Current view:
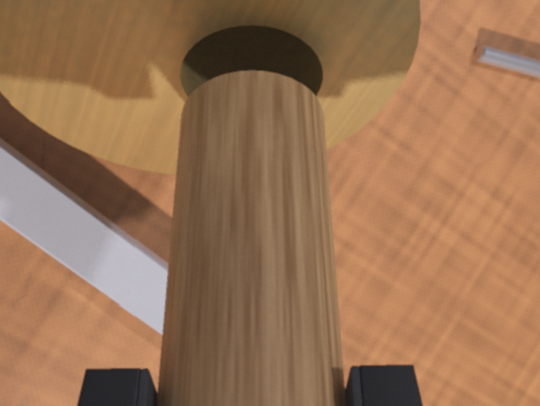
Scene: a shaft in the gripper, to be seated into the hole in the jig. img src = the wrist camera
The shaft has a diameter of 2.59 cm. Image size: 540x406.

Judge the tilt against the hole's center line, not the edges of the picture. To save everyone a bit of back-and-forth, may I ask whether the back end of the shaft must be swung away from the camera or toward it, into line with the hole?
Away
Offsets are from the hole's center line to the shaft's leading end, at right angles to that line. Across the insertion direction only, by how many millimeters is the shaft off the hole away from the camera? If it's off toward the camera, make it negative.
+3.6 mm
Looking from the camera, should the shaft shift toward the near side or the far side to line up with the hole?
Near side
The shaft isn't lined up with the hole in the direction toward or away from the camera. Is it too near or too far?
Too far
